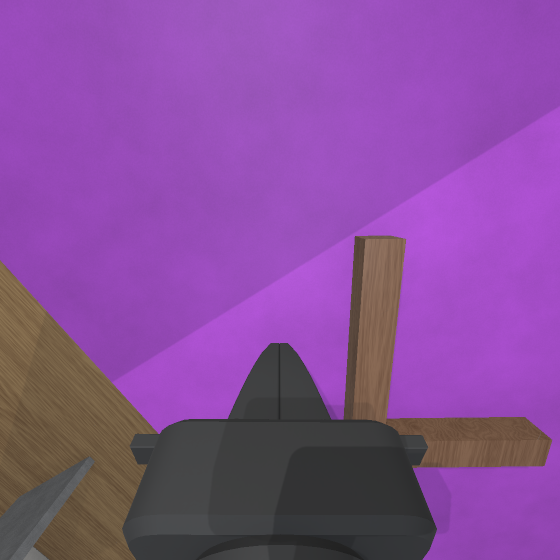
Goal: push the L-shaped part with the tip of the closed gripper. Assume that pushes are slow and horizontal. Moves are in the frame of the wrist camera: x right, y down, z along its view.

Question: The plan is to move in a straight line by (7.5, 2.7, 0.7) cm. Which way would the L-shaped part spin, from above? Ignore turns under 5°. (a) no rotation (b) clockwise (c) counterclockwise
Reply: a
